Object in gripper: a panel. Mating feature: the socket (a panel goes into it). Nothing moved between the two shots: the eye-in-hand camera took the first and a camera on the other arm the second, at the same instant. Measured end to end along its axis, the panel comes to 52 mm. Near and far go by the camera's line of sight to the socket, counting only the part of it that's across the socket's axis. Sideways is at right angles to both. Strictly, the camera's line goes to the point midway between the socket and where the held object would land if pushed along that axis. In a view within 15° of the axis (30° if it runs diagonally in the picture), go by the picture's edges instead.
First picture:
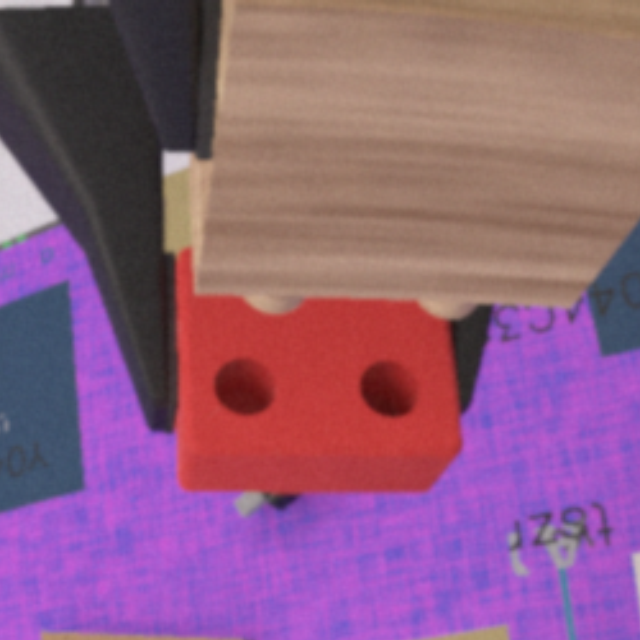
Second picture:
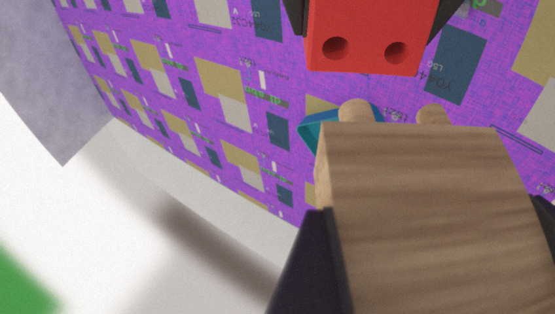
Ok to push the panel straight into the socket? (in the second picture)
Yes. It's lined up and straight, so push it straight in.
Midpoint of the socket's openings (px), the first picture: (318, 387)
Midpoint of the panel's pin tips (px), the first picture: (360, 287)
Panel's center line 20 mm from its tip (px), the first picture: (401, 186)
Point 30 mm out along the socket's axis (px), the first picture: (365, 273)
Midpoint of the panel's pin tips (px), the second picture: (393, 111)
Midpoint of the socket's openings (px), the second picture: (367, 50)
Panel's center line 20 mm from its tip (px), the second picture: (419, 184)
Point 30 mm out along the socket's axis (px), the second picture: (397, 121)
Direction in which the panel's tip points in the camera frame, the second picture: [0.00, -0.78, 0.63]
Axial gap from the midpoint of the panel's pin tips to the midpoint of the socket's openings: 27 mm
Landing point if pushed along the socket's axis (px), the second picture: (367, 50)
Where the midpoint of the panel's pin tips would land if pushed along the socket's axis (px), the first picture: (319, 386)
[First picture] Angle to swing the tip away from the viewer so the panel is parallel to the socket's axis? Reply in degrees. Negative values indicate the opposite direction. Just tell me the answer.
0
